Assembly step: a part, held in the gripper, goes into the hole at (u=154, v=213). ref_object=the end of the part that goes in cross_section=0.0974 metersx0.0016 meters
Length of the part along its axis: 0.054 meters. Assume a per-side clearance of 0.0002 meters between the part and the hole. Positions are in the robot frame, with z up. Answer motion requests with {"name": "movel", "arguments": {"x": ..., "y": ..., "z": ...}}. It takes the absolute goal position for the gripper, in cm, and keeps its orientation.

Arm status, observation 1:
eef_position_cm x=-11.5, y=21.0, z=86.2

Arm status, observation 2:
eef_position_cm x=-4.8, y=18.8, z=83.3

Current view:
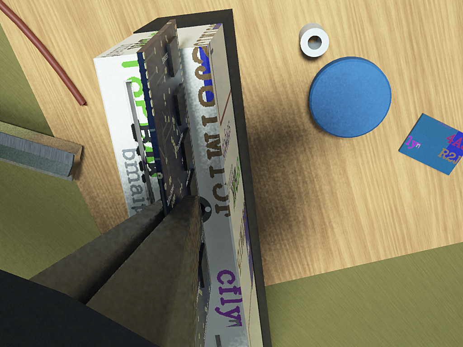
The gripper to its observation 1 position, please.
{"name": "movel", "arguments": {"x": -11.5, "y": 21.0, "z": 86.2}}
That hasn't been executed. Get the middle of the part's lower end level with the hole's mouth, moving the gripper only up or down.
{"name": "movel", "arguments": {"x": -4.8, "y": 18.8, "z": 83.0}}
